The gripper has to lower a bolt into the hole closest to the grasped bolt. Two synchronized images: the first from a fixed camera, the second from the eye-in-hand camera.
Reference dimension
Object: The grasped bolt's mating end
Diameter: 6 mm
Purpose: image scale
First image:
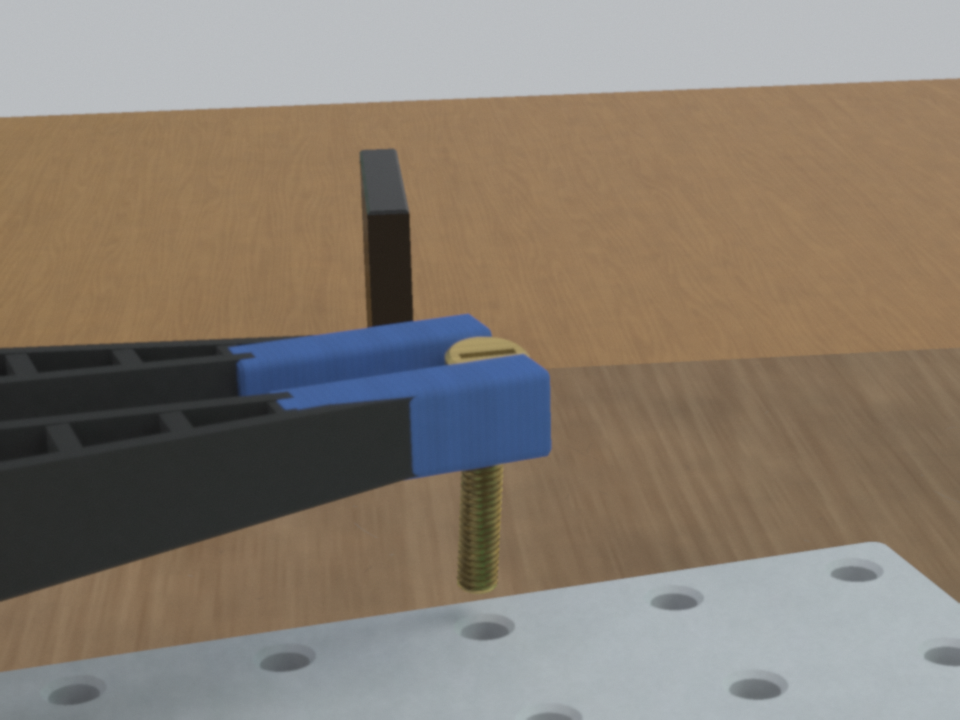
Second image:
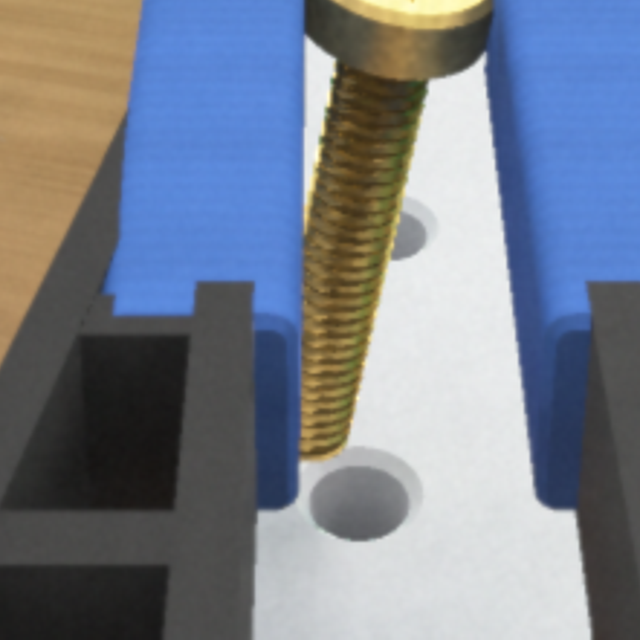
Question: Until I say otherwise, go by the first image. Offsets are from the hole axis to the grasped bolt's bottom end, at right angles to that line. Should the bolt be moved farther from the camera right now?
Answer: No
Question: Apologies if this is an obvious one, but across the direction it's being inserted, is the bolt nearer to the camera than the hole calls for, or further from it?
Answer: further
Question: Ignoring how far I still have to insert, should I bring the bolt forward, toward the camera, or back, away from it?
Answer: I should bring it forward.
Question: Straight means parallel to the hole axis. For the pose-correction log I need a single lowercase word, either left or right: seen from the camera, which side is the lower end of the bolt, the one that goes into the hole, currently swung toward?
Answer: left
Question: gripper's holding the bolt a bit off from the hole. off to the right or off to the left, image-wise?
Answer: to the left
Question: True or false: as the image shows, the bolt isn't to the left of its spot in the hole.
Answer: False
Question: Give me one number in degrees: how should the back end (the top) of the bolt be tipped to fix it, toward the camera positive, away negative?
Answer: -9°
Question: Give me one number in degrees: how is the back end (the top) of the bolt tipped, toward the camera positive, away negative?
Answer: +9°
